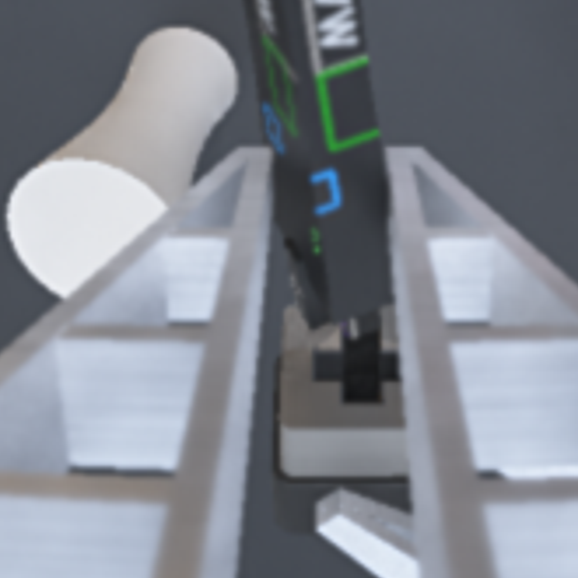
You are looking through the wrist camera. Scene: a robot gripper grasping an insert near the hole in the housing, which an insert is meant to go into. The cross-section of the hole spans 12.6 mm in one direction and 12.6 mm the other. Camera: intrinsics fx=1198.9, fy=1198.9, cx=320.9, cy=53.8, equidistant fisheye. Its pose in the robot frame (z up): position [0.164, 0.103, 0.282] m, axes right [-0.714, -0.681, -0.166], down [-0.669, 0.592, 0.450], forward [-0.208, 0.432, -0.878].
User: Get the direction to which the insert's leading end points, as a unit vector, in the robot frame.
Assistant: [-0.75, 0.64, -0.17]
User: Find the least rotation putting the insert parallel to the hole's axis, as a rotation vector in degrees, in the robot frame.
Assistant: [2, 0, -6]
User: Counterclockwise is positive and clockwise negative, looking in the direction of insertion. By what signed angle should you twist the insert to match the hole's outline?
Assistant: -23°
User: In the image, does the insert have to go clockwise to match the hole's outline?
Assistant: Yes.
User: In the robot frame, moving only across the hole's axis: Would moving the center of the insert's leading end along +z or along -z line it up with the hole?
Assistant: +z
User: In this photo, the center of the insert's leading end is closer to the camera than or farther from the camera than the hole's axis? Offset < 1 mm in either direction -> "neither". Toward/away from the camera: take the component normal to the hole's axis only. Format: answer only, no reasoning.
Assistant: farther
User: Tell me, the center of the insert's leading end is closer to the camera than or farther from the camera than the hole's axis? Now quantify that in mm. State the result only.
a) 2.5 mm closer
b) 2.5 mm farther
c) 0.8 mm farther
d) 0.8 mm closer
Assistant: b
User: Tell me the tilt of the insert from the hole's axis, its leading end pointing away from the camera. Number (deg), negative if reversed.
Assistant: 0
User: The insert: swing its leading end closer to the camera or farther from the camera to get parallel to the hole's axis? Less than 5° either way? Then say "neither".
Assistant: neither
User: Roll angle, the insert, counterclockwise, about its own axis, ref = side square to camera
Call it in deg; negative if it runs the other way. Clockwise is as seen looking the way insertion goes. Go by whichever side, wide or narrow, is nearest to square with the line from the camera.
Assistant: 16
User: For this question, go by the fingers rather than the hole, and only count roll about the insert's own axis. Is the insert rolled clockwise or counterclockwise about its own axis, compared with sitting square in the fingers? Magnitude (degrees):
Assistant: 23° counterclockwise
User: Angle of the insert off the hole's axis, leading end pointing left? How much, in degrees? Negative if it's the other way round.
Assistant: -7
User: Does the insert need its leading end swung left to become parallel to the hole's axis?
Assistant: yes
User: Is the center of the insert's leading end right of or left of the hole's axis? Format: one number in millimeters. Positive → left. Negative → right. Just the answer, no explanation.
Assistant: 2.1
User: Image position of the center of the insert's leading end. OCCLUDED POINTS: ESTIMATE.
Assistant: (347, 303)
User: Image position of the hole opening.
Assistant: (361, 364)
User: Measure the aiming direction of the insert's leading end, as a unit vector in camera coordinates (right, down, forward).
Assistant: [0.12, 0.80, 0.58]
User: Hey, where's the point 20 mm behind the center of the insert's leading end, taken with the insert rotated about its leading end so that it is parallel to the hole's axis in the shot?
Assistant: (348, 189)
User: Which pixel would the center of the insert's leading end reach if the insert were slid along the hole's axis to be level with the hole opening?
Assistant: (346, 350)
